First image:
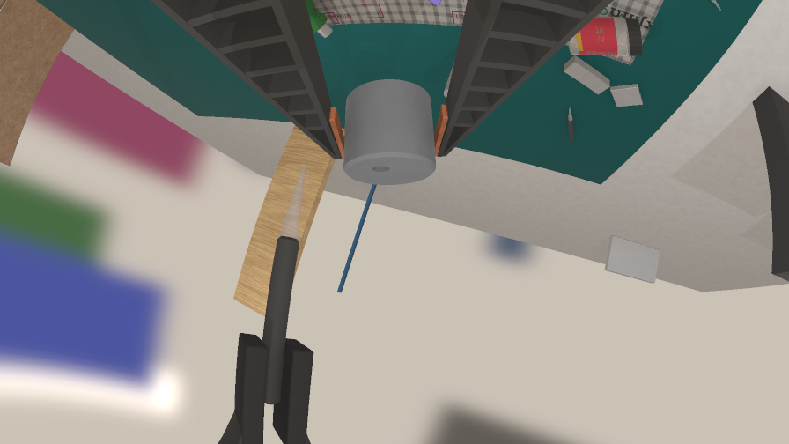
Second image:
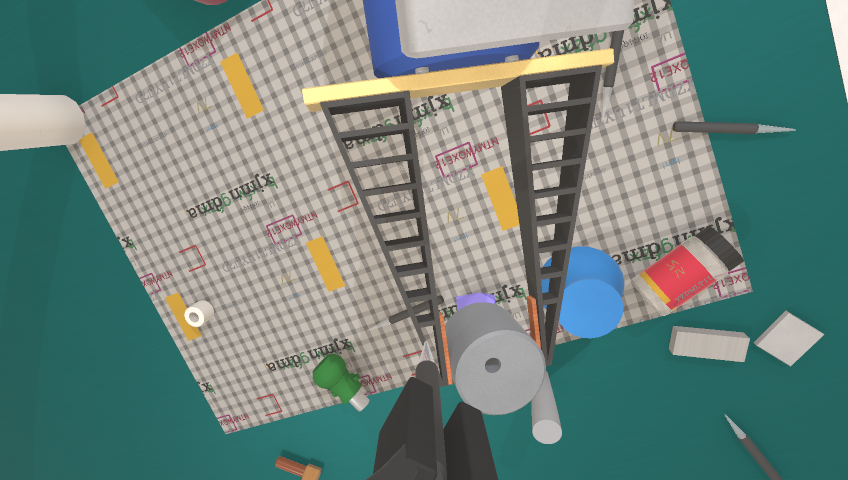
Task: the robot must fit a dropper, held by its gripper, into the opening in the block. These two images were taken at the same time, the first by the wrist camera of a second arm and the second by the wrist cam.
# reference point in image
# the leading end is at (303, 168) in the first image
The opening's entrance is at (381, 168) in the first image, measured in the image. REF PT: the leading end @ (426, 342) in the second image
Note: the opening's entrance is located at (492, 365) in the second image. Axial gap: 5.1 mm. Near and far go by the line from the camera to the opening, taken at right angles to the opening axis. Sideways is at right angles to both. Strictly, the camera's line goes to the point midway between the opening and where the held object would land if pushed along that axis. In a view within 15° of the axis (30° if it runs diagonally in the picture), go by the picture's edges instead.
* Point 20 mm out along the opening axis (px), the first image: (381, 217)
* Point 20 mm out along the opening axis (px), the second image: (508, 391)
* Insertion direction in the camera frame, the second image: [-0.13, -0.23, 0.97]
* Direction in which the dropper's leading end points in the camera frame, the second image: [0.02, -0.15, 0.99]
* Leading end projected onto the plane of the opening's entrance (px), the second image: (424, 336)
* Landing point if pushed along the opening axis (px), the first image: (304, 155)

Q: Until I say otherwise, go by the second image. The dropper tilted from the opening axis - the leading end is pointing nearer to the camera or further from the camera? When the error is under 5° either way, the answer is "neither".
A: Further

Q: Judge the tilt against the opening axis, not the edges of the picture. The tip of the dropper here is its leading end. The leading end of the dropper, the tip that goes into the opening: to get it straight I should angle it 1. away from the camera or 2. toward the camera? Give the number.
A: 2

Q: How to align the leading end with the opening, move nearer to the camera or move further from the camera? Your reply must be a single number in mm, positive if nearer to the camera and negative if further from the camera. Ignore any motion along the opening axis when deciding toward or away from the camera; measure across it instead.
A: -26

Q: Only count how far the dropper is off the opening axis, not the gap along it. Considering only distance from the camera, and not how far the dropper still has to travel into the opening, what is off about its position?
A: It is too close to the camera

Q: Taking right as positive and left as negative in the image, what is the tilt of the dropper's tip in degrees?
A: 6°

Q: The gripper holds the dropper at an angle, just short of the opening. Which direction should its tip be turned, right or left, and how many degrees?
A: Left, 6 degrees

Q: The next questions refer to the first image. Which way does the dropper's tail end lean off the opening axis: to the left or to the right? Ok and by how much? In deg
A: Left, 9°

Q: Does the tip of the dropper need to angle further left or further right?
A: Further left
